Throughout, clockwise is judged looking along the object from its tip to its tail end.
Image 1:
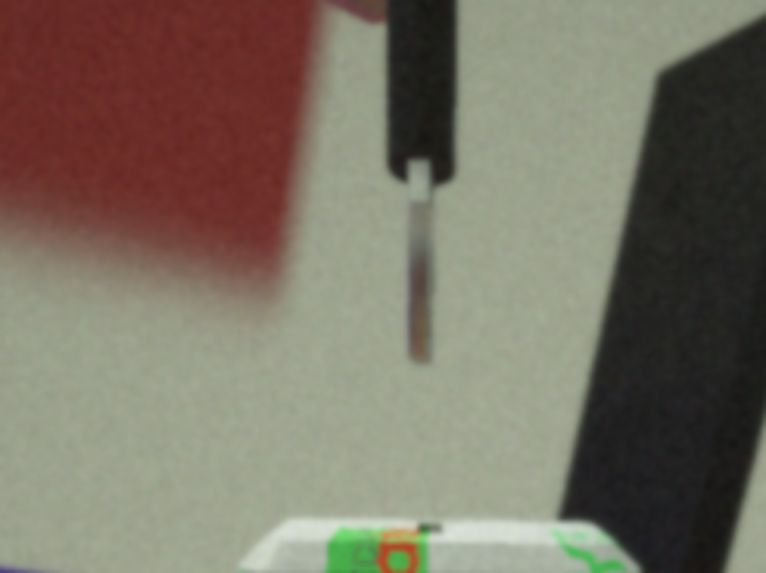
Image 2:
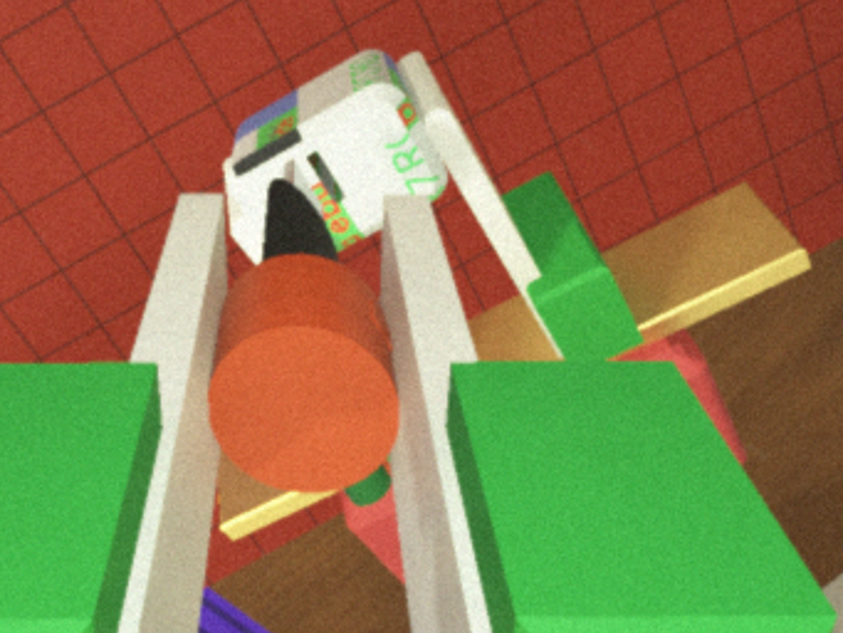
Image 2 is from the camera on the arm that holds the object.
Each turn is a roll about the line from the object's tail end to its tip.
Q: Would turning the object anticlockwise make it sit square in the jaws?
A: Yes
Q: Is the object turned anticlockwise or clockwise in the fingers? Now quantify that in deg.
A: 28 deg clockwise
